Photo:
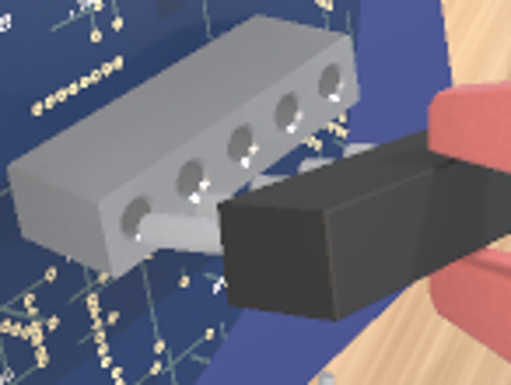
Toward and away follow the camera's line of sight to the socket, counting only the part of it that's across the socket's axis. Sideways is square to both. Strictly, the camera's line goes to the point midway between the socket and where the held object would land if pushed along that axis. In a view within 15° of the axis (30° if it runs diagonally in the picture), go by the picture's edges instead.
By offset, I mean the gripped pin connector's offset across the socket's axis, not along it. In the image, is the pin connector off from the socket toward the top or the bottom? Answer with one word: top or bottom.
bottom
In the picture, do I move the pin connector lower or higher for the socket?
Move it higher in the picture.
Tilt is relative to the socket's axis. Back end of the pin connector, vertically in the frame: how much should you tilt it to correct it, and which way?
10°, down
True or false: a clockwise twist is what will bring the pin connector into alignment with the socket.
False
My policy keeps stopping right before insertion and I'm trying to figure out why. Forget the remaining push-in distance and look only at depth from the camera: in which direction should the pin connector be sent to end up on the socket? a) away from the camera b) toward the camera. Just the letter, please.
a
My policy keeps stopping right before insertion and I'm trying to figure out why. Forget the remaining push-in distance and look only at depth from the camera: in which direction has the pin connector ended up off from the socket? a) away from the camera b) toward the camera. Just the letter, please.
b
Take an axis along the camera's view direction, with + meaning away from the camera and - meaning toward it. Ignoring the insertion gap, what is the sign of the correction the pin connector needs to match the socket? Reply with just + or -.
+
